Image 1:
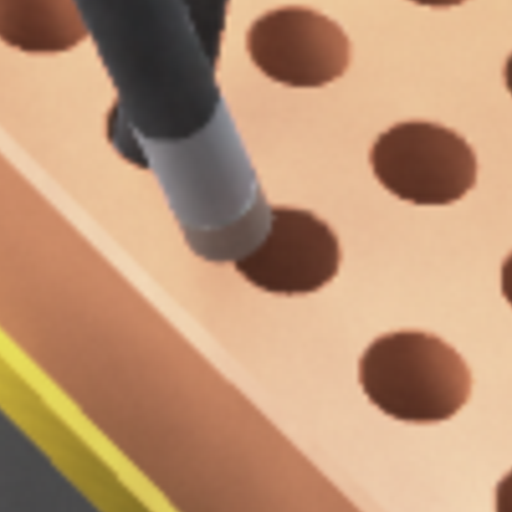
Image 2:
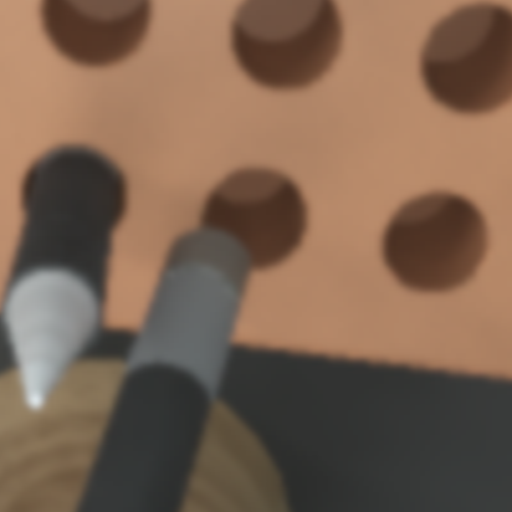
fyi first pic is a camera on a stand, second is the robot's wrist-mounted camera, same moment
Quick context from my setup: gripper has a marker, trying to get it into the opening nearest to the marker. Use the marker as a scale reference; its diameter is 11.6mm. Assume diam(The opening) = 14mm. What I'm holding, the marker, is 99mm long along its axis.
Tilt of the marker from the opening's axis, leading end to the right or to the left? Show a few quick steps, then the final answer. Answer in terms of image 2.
Leading end at [210, 259]
30 mm back along its center line: [162, 406]
If it were straight, that would be at [214, 342]
The difference has a component of 59.1 px to the left
At about 8.38 px/mm, that's 59.1 / 8.38 = 7.1 mm
Its back end leans asin(7.1 / 30) = 14° that way, so its leading end points to the right
Answer: right

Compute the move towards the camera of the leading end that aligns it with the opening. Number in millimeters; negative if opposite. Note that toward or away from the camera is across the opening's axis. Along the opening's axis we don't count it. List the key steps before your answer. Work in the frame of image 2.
Image 2: leading end at [210, 259], opening at [255, 220]
Image 1: leading end at [229, 227], opening at [285, 249]
Let g be the gap along the axis, d the offset away from image 2's camera, and s the offset to the right in image 2
s ≈ -6.4 mm
In image 2 it looks 4.3 mm out along the axis: 0.3 g + 0.95 d + 0.04 s = 4.3
In image 1 it looks 1.2 mm out along the axis: 0.63 g - 0.7 d - 0.33 s = 1.2
Solving: g = 2.9 mm, d = 3.9 mm
Answer: 3.9

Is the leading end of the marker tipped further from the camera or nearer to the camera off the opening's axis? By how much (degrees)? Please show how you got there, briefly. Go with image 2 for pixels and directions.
Leading end at [210, 259]
30 mm back along its center line: [162, 406]
If it were straight, that would be at [214, 342]
The difference has a component of 65.1 px further from the camera
At about 7.73 px/mm, that's 65.1 / 7.73 = 8.4 mm
Its back end leans asin(8.4 / 30) = 16° that way, so its leading end points nearer to the camera
Answer: nearer, 16°

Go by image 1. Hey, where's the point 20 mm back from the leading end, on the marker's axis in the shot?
[190, 140]

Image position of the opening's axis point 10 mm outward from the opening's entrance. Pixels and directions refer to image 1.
[296, 199]

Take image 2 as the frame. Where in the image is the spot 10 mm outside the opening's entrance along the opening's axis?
[258, 243]

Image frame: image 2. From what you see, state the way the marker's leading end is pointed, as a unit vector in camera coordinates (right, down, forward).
[0.26, -0.70, 0.67]

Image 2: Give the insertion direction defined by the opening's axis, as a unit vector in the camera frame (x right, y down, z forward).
[0.07, -0.46, 0.89]

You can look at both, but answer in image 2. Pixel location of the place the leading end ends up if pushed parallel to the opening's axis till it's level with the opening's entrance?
[210, 252]

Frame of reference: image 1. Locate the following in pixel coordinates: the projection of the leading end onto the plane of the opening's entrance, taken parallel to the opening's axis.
[227, 242]
